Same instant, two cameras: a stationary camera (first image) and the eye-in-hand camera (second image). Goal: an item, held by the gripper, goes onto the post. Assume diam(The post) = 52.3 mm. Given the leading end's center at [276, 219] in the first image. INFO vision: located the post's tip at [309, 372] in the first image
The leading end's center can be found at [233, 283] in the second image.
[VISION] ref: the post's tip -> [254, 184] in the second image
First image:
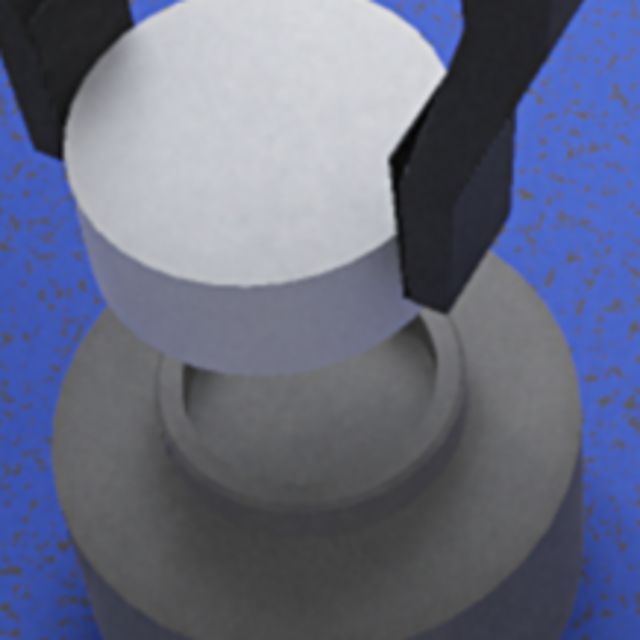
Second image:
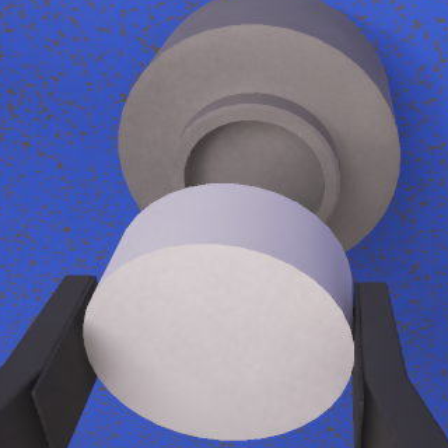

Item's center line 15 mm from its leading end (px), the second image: [224, 327]
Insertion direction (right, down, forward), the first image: [0.04, 0.67, 0.74]
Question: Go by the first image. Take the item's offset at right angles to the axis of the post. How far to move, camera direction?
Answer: 1.5 mm away from the camera.
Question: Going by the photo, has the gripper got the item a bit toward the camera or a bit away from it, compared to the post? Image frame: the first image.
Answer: A bit toward the camera, 1.5 mm.
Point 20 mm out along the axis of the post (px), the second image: [246, 221]
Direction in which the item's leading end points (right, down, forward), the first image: [0.04, 0.67, 0.74]
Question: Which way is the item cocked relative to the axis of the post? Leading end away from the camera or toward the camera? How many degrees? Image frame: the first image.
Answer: 0°
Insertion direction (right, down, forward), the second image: [0.04, -0.51, 0.86]
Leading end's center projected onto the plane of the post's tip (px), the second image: [254, 190]
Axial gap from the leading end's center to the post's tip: 43.9 mm
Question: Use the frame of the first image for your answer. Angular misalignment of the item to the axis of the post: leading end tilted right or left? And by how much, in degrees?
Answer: 0°
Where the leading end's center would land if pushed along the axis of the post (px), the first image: [303, 380]
